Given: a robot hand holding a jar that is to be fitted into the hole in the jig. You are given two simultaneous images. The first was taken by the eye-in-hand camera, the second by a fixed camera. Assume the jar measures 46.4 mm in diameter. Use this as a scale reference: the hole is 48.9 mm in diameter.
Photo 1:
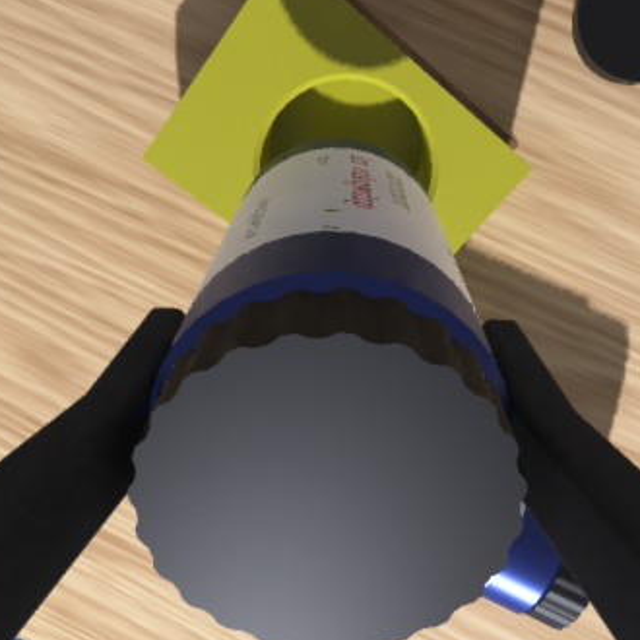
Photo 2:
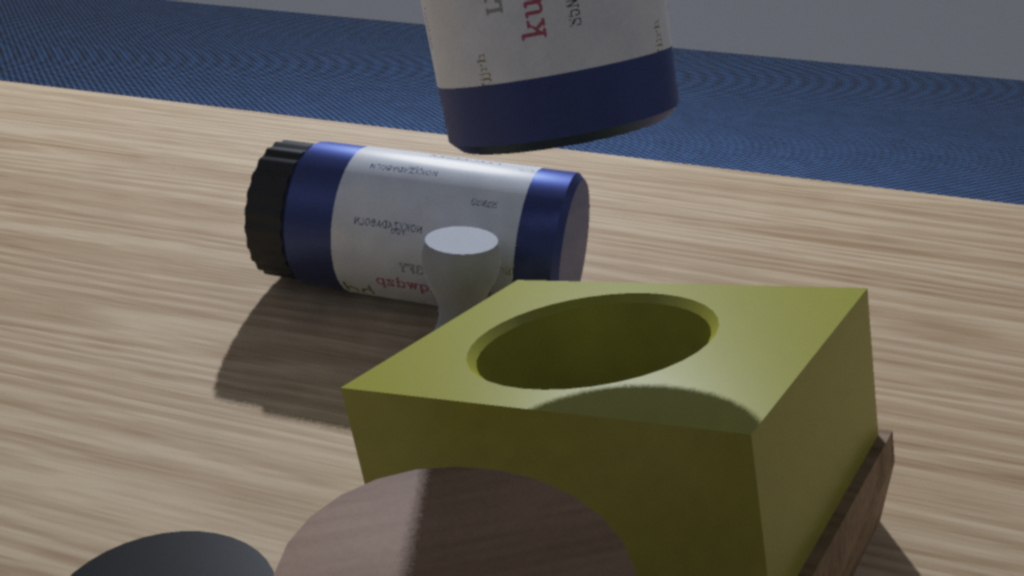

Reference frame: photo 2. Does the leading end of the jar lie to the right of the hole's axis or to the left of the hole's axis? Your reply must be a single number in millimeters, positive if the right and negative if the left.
+1.5
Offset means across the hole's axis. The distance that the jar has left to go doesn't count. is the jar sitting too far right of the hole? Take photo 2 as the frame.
yes
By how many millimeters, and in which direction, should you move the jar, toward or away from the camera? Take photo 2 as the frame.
6.3 mm toward the camera
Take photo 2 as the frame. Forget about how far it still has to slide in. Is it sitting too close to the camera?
No
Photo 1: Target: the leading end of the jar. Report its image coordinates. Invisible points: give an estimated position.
(336, 238)
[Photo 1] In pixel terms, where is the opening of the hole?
(345, 172)
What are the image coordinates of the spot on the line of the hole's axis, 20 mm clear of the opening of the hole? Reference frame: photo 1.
(345, 189)
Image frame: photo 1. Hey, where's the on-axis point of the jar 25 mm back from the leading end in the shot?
(335, 276)
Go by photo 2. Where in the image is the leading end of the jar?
(564, 130)
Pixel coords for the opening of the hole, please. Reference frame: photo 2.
(590, 336)
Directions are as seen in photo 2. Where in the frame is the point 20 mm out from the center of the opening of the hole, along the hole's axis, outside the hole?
(575, 243)
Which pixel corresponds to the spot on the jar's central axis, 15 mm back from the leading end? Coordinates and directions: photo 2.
(552, 54)
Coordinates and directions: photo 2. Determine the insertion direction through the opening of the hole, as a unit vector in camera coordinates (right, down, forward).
[0.18, 0.94, 0.29]
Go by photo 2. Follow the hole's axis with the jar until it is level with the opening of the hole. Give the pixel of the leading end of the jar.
(595, 324)
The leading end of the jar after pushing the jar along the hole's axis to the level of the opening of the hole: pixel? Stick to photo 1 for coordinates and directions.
(338, 193)
